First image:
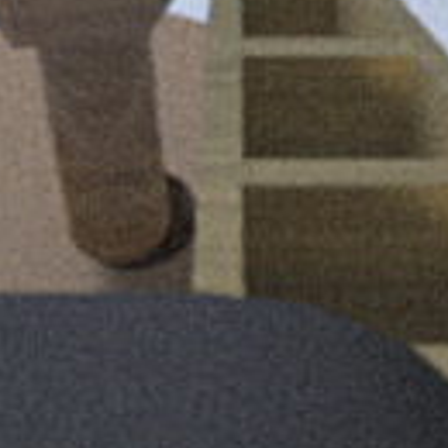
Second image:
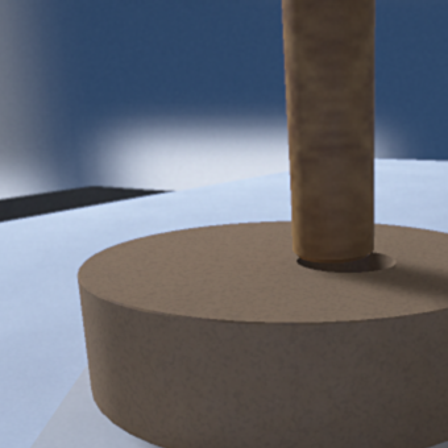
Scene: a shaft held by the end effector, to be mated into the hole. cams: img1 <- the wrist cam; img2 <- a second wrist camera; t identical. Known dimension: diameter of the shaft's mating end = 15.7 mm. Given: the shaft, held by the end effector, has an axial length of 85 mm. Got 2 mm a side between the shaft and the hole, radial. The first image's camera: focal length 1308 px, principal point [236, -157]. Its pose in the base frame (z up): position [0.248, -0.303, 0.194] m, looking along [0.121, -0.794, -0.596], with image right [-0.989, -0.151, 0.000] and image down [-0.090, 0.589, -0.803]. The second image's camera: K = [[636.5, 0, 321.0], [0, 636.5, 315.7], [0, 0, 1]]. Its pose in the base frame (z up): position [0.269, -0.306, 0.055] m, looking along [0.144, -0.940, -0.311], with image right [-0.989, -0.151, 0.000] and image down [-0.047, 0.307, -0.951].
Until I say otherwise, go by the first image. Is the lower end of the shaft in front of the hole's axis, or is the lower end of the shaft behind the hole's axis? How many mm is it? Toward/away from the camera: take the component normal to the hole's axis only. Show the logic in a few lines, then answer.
The first image: lower end at [118, 221], hole at [136, 216]
The second image: lower end at [333, 253], hole at [346, 260]
Let g be the gap along the axis, d the offset away from the first image's camera, and s the offset to the right in the first image
s ≈ -2.8 mm
In the first image it looks -0.4 mm out along the axis: 0.61 g + 0.79 d + 0.01 s = -0.4
In the second image it looks 1.4 mm out along the axis: 0.97 g + 0.22 d + 0.04 s = 1.4
Solving: g = 2.0 mm, d = -2.0 mm
=> 2.0 mm in front
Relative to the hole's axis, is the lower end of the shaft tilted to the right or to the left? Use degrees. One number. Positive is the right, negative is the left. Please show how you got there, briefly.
Lower end at [118, 221]
30 mm back along its center line: [100, 93]
If it were straight, that would be at [106, 85]
The difference has a component of 7.0 px to the left
At about 7.24 px/mm, that's 7.0 / 7.24 = 1.0 mm
Its top leans asin(1.0 / 30) = 2° that way, so its lower end points to the right
=> 2
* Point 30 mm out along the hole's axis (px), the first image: [126, 82]
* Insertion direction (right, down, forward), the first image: [0.00, 0.80, 0.60]
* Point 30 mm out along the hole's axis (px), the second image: [348, 100]
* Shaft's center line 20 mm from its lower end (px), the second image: [331, 146]
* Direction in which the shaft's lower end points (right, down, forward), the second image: [0.03, 0.94, 0.35]
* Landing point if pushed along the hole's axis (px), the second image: [333, 263]
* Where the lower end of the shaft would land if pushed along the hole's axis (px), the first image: [118, 229]
